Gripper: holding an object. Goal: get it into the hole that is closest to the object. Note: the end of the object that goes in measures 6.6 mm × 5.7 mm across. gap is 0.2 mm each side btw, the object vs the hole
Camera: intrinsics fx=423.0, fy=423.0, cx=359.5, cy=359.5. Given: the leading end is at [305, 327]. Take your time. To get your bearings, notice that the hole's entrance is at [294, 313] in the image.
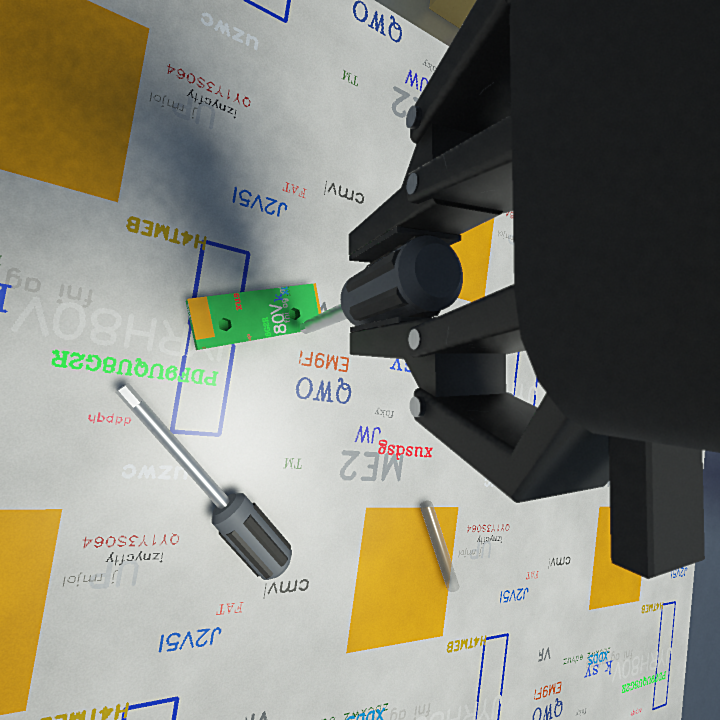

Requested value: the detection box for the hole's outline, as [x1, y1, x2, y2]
[288, 307, 300, 319]
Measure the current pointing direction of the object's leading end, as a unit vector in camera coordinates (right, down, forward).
[-0.40, 0.05, 0.92]
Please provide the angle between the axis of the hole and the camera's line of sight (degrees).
19°
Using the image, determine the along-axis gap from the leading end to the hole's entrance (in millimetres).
10.9 mm
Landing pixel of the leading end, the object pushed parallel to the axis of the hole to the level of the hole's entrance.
[298, 329]
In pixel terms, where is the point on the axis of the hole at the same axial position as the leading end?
[301, 311]
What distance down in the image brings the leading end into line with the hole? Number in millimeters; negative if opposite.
-8.4
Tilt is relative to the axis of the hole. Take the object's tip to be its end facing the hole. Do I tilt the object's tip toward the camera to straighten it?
Yes.
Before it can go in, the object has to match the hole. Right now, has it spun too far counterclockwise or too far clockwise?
clockwise
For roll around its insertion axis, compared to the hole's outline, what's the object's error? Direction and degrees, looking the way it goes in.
Clockwise 11°
